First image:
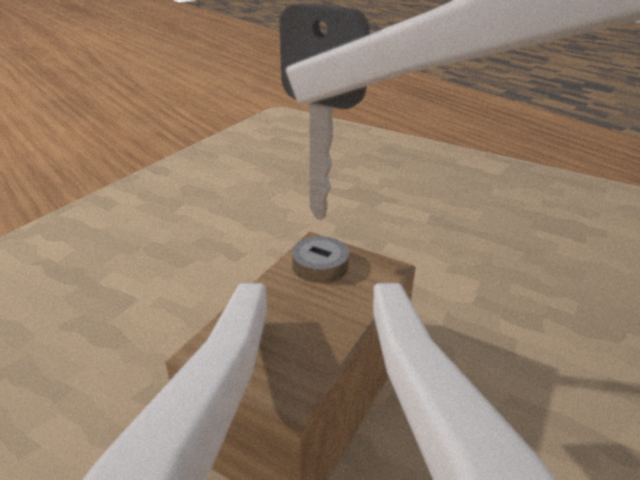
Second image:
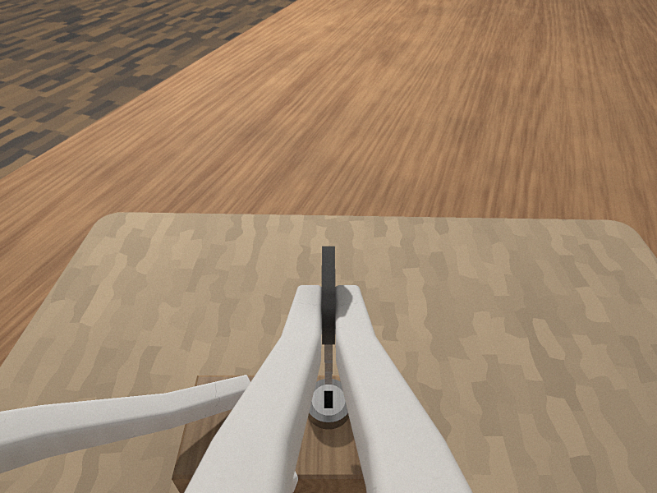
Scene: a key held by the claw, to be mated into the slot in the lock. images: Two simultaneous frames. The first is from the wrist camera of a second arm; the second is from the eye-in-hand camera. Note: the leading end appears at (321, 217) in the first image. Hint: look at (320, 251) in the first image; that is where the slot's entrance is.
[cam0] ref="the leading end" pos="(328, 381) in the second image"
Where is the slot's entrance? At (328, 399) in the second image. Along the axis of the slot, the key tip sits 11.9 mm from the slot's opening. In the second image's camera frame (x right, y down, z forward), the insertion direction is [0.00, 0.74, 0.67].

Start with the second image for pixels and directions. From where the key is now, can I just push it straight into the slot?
Yes. It's lined up and straight, so slide it straight in.

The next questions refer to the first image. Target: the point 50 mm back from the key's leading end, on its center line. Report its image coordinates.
(323, 32)

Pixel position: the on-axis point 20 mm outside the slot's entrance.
(321, 192)

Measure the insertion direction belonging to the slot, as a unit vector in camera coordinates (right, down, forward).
[-0.01, 0.83, 0.56]

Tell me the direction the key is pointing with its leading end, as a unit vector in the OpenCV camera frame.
[-0.01, 0.83, 0.56]

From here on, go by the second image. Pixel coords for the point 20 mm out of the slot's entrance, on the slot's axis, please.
(328, 368)

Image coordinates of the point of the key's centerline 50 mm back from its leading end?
(328, 281)

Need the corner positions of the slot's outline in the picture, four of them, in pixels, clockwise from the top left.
(324, 390), (332, 390), (333, 408), (324, 408)

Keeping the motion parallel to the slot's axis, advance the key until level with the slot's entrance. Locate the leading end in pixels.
(328, 399)

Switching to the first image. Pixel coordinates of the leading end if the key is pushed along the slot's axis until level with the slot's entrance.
(320, 251)
